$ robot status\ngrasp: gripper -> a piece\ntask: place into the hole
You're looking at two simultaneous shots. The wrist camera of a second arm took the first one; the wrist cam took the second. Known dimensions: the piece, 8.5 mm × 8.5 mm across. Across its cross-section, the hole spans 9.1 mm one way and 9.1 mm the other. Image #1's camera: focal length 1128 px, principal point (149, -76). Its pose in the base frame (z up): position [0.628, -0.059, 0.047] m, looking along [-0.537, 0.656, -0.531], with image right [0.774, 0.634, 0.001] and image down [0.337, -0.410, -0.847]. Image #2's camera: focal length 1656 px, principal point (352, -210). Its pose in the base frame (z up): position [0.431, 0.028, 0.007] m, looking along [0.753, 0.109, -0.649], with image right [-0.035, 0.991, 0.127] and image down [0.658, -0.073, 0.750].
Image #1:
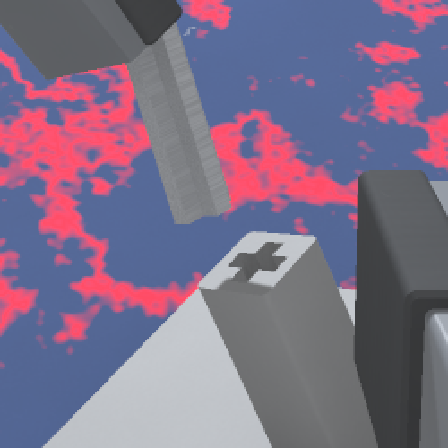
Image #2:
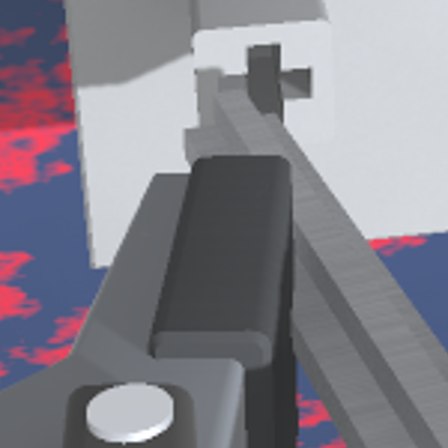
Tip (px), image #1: (203, 212)
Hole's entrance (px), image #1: (256, 261)
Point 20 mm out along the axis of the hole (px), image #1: (201, 138)
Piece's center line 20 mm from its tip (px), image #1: (160, 72)
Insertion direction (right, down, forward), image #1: [0.39, 0.90, 0.18]
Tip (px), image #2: (230, 134)
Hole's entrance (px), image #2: (265, 87)
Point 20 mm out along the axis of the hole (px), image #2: (283, 198)
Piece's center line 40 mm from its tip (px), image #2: (384, 377)
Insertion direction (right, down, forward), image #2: [-0.13, -0.31, 0.94]
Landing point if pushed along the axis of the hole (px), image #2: (223, 78)
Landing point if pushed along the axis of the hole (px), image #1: (233, 278)

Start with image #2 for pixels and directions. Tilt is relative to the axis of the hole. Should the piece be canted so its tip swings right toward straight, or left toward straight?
Right

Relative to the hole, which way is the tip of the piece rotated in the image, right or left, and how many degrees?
Left, 12 degrees

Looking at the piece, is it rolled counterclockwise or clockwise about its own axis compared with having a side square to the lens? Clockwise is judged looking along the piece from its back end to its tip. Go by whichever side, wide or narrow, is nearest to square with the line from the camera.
Clockwise

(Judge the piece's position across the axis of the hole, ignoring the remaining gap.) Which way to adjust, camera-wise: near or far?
Far.

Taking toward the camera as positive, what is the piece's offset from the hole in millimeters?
1.6 mm

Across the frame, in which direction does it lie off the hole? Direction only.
left

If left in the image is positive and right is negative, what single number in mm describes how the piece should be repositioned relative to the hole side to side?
-3.9 mm

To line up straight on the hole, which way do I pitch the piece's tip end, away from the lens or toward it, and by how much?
Toward the lens, 3°

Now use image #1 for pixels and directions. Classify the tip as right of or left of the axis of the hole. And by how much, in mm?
Left, 3.9 mm
